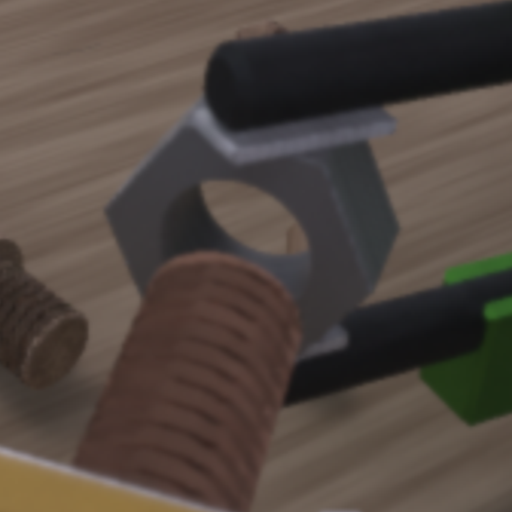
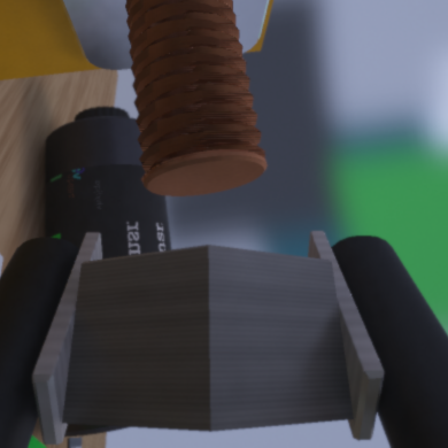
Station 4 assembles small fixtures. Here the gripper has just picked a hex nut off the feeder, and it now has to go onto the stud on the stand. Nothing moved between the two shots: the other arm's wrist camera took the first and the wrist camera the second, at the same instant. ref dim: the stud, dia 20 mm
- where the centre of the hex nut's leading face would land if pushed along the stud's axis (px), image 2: (193, 184)
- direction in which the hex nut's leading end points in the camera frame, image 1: [-0.36, 0.41, -0.84]
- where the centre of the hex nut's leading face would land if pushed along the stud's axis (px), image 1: (207, 320)
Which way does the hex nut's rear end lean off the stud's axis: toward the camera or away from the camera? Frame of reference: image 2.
toward
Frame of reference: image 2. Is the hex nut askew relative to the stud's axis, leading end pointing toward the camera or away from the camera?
away
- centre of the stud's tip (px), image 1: (224, 312)
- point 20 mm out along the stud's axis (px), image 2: (227, 322)
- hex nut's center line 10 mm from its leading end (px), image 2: (206, 351)
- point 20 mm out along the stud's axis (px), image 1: (261, 211)
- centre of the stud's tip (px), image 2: (206, 179)
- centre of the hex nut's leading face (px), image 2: (206, 273)
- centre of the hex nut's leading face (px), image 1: (233, 251)
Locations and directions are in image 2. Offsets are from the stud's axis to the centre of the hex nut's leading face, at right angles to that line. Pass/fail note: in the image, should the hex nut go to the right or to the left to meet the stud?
To the right
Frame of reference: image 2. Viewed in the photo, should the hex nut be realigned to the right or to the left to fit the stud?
Right
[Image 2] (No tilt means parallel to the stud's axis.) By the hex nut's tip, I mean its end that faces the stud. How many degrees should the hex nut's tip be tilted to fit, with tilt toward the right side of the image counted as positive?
-8°
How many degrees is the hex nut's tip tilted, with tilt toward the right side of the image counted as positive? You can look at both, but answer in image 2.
8°
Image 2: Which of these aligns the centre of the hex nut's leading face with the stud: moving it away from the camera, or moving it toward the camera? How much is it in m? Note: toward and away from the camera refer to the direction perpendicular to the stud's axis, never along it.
0.0018 m toward
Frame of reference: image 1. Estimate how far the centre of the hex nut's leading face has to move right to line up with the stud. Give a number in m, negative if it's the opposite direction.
+0.0015
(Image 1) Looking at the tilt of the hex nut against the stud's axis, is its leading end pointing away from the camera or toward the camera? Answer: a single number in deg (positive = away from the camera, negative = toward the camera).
-7
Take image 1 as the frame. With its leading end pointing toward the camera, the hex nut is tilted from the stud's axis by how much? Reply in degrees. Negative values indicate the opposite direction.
+7
